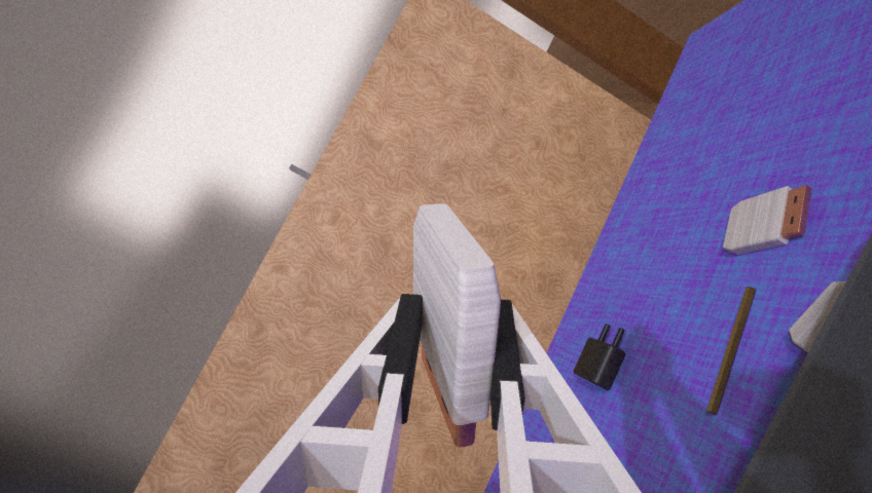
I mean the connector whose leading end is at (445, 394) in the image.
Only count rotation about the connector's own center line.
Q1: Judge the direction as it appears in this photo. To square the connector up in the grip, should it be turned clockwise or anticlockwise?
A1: clockwise
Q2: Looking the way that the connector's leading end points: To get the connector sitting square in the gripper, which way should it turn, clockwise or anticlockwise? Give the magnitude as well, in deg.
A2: 20 degrees clockwise
